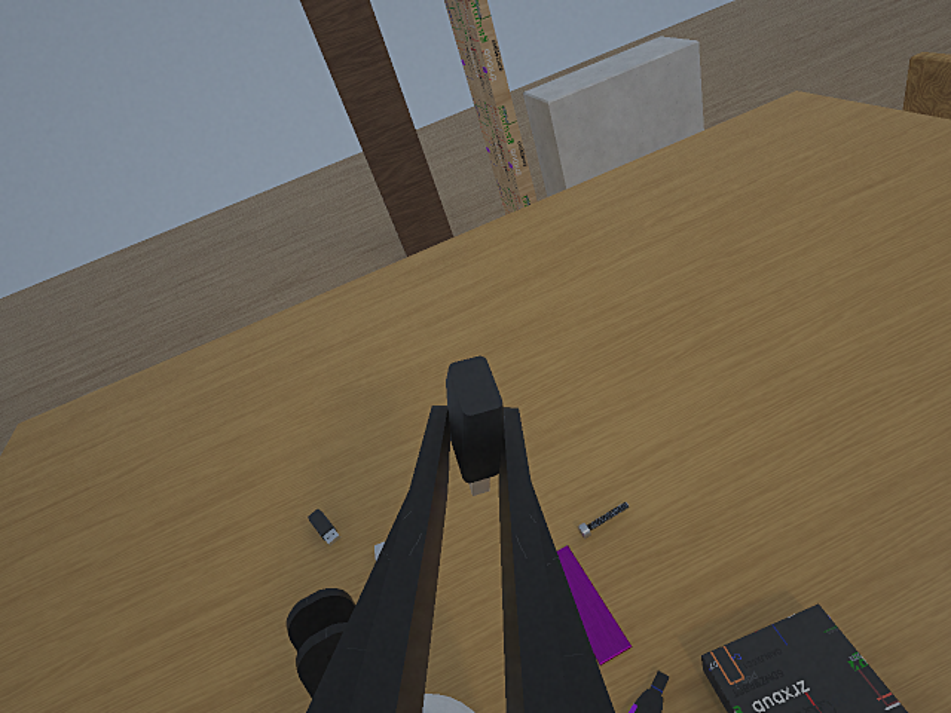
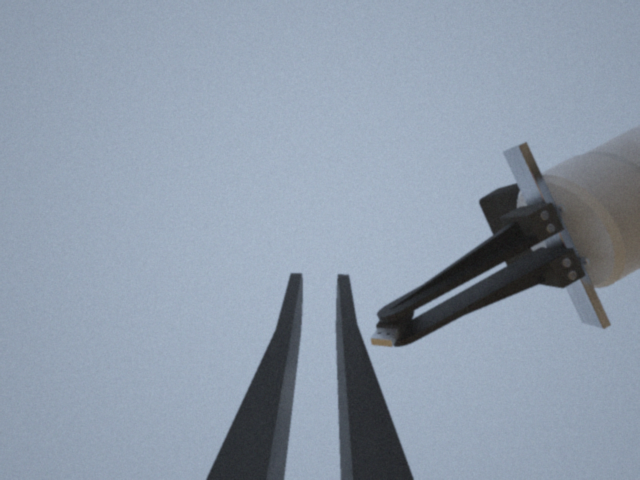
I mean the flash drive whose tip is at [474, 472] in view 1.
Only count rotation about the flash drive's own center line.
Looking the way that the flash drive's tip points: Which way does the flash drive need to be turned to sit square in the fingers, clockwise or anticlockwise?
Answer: clockwise
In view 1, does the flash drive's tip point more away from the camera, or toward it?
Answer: away
